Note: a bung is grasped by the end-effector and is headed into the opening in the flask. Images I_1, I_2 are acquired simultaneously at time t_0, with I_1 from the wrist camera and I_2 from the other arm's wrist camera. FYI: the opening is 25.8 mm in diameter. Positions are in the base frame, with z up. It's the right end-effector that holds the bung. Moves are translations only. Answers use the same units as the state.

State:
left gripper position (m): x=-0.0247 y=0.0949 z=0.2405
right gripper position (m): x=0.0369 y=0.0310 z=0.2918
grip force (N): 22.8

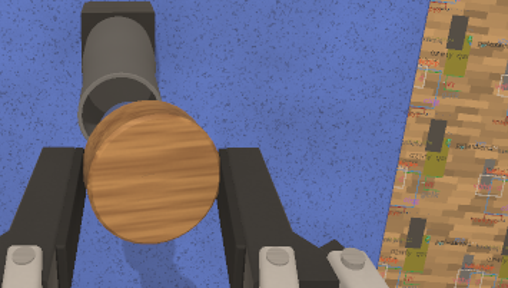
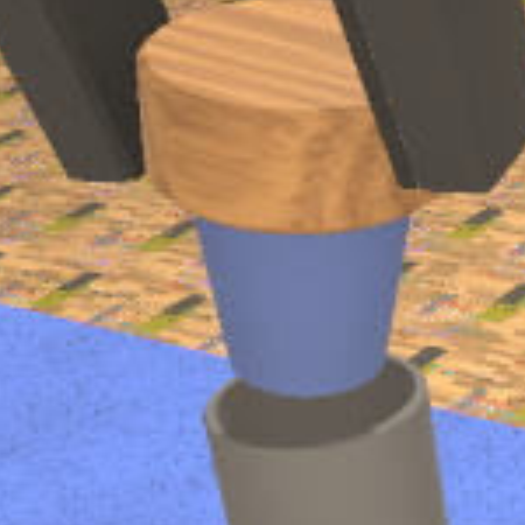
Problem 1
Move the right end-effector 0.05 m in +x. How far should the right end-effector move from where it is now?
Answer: x=0.0500 y=0.0000 z=0.0000
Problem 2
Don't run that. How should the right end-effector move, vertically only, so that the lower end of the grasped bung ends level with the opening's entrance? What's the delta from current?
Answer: x=0.0000 y=0.0000 z=-0.0073
